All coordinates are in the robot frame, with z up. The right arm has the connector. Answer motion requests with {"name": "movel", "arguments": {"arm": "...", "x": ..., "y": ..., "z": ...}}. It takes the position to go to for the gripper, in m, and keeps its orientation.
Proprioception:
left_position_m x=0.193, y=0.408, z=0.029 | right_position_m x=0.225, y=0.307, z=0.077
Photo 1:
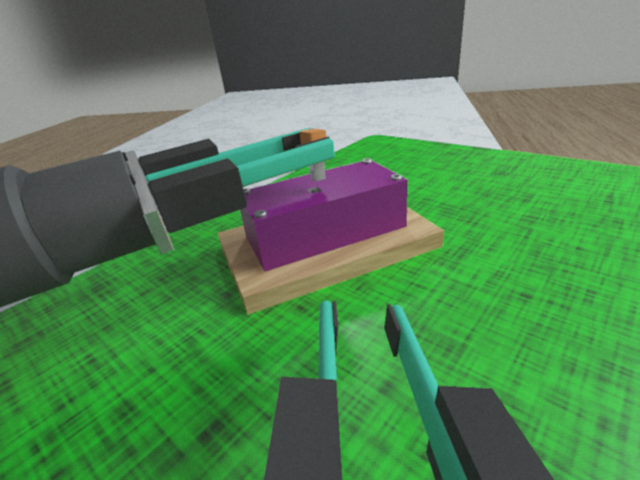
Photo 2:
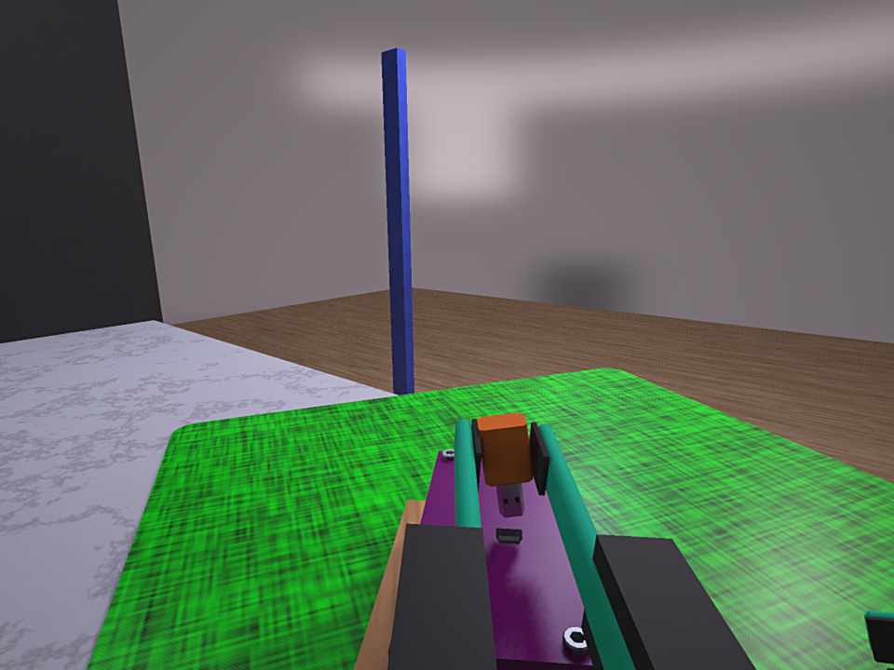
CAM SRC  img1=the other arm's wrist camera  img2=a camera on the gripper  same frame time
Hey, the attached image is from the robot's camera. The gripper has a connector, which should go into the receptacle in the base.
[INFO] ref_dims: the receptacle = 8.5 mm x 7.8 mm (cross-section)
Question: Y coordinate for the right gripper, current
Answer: 0.307 m
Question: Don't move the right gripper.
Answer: {"name": "movel", "arguments": {"arm": "right", "x": 0.225, "y": 0.307, "z": 0.077}}
